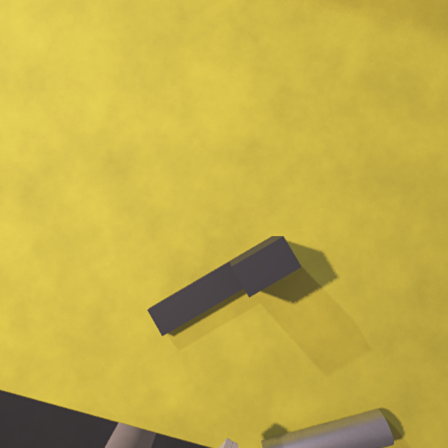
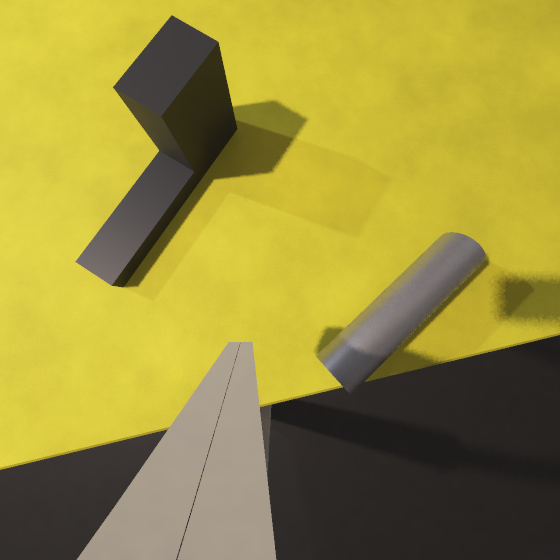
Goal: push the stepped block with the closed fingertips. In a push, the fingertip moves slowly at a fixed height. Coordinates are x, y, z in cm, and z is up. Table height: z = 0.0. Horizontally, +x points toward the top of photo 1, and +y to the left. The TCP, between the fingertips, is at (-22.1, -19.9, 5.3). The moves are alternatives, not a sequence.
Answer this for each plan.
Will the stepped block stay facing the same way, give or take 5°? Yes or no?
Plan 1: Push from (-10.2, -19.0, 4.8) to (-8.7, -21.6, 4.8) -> Yes
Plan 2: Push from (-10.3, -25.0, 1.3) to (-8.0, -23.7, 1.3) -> No
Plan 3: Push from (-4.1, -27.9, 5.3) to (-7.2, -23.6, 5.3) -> Yes
